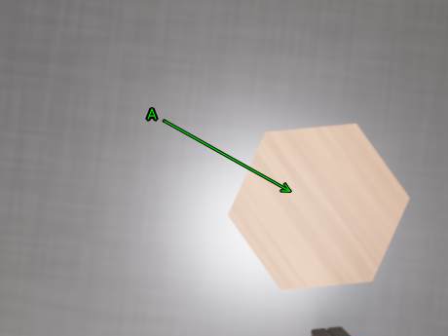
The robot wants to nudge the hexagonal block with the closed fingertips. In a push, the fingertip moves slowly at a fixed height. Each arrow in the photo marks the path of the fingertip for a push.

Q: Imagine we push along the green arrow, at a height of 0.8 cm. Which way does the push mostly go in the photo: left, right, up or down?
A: right

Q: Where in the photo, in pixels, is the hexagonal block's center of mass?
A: (316, 207)

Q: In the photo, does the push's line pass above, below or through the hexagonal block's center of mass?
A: Through it

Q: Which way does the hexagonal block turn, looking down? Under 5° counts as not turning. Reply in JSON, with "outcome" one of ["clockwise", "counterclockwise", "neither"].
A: {"outcome": "neither"}
